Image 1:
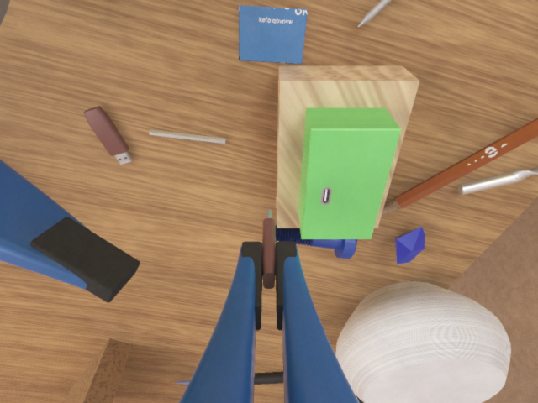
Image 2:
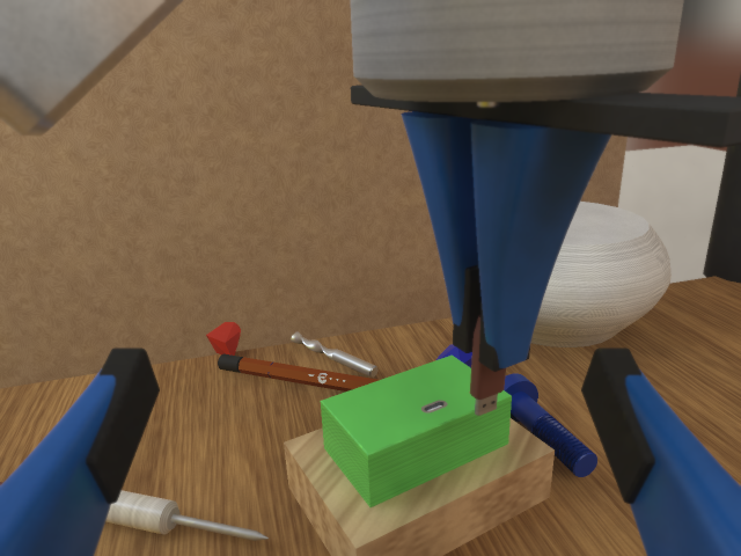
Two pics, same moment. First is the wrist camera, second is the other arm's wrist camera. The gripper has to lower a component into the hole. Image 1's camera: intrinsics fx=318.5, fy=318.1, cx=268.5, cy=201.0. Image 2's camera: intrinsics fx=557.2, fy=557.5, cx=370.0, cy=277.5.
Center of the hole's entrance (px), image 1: [326, 196]
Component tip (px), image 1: [269, 216]
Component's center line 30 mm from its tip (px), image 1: [268, 272]
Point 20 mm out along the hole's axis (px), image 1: [332, 224]
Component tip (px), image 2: [485, 411]
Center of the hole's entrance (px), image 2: [434, 406]
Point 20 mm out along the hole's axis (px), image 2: [434, 359]
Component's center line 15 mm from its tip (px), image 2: [488, 369]
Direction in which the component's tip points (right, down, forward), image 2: [0.01, 0.93, 0.36]
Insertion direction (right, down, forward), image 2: [0.04, 0.93, 0.38]
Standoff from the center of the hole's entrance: 13.9 mm
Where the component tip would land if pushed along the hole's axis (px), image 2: [483, 446]
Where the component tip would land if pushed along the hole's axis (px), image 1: [269, 197]
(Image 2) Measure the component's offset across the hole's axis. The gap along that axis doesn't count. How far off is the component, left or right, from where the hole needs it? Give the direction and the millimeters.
17.2 mm right
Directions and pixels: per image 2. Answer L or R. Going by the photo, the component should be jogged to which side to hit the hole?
L
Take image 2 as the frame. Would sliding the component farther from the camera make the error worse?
No
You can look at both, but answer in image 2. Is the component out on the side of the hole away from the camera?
No
